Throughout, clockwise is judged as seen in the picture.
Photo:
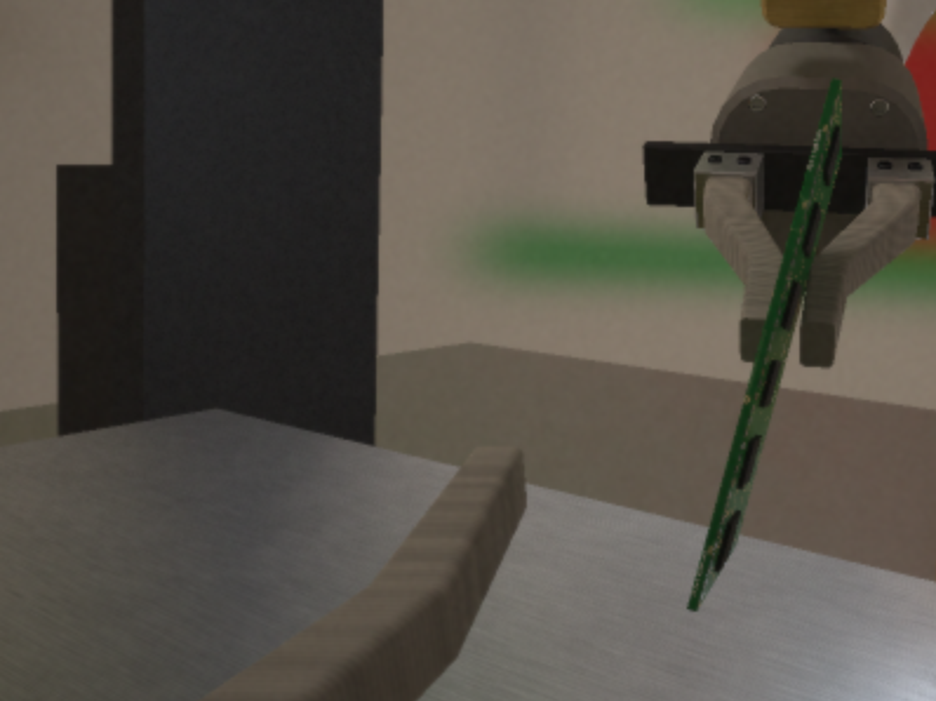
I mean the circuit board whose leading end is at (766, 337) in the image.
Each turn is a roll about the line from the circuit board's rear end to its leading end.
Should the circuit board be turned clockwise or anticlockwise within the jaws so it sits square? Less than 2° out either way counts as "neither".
Anticlockwise
